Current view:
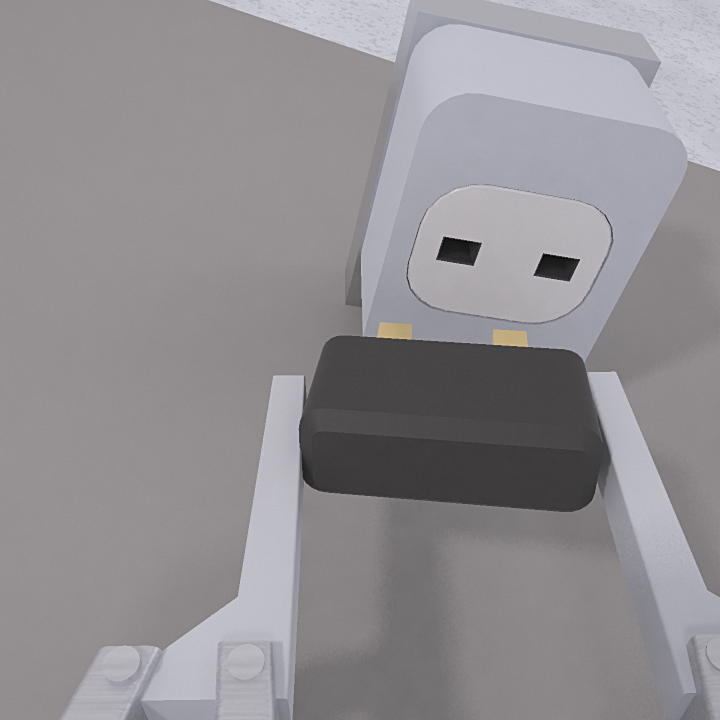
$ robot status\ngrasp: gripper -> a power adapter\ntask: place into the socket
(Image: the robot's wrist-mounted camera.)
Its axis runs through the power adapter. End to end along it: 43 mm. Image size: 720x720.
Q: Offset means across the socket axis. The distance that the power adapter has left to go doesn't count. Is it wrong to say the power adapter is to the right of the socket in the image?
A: Yes

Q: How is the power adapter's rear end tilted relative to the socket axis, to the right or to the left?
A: left

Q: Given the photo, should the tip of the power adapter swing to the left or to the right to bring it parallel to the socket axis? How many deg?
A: left, 4 deg

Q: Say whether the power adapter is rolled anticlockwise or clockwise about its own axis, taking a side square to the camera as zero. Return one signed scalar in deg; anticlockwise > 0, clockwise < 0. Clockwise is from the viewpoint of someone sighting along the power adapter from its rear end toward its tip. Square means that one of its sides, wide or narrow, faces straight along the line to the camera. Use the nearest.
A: -2

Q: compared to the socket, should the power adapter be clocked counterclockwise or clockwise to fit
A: clockwise

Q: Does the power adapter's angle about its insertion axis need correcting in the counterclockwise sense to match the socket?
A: No.

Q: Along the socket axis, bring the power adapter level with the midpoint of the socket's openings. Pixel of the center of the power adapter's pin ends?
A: (442, 267)

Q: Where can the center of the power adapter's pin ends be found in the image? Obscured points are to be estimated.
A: (451, 334)

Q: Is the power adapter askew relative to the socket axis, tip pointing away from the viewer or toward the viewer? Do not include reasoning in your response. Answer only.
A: away

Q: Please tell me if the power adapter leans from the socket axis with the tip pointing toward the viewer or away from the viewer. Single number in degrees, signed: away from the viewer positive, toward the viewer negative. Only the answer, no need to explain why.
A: 13

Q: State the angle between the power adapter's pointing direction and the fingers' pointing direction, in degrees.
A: 14 deg

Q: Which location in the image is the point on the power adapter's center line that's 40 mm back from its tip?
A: (446, 460)

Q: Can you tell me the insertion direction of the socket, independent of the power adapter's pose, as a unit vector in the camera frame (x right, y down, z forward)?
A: [-0.01, -0.68, 0.73]

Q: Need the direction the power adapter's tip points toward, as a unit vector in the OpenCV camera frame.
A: [0.12, -0.51, 0.85]
